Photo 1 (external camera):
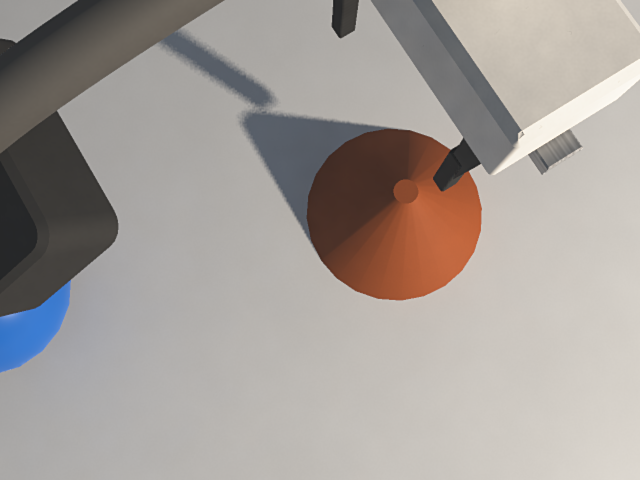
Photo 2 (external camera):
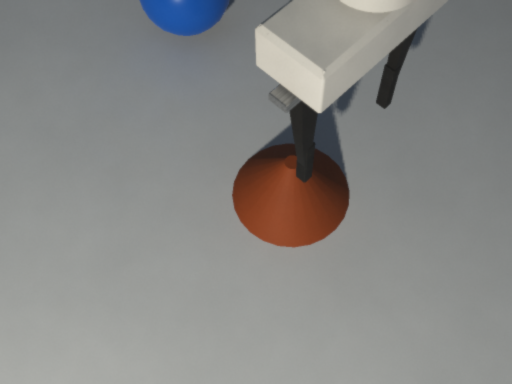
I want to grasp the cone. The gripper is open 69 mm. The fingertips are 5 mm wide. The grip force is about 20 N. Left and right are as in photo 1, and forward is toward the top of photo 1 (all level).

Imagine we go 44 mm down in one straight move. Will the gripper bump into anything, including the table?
Yes.
